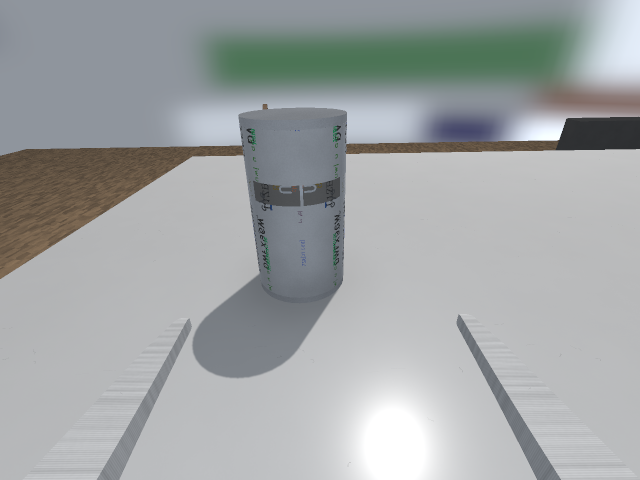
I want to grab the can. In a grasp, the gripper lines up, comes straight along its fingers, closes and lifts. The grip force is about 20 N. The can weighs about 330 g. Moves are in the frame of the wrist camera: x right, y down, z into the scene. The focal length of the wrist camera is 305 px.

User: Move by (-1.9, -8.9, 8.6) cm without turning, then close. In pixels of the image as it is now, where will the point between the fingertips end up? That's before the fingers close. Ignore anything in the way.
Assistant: (290, 139)

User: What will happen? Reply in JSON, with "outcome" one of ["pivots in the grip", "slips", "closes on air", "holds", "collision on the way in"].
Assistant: {"outcome": "holds"}
